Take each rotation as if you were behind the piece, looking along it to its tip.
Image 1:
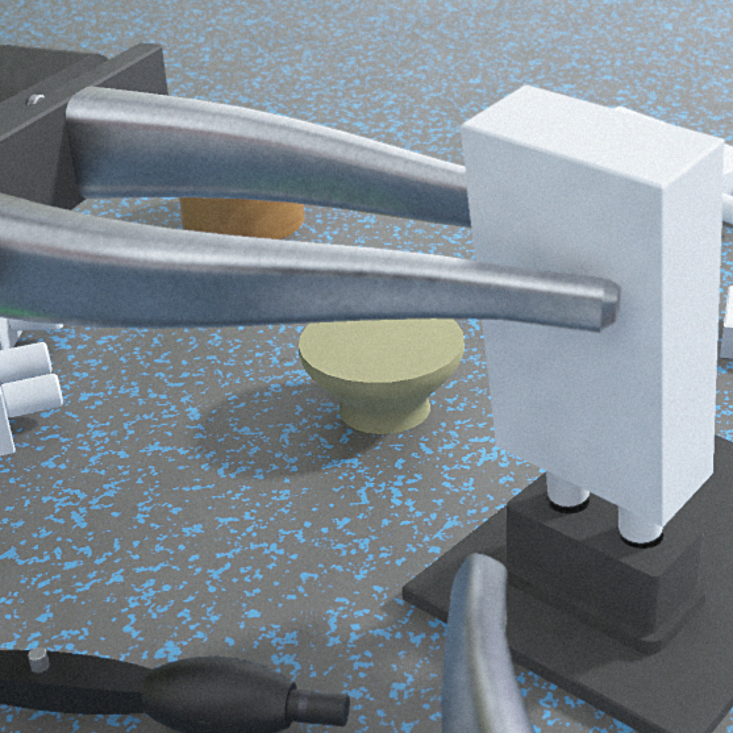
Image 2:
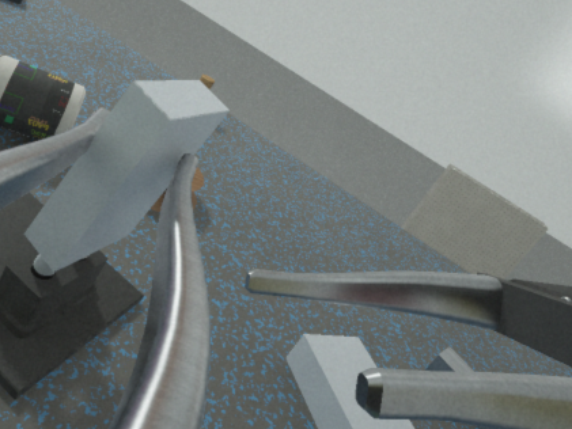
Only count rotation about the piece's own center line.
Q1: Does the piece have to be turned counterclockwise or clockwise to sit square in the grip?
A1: counterclockwise
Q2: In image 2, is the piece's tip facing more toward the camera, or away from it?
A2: away
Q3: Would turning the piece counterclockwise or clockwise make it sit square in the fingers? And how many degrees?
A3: counterclockwise, 25.2°
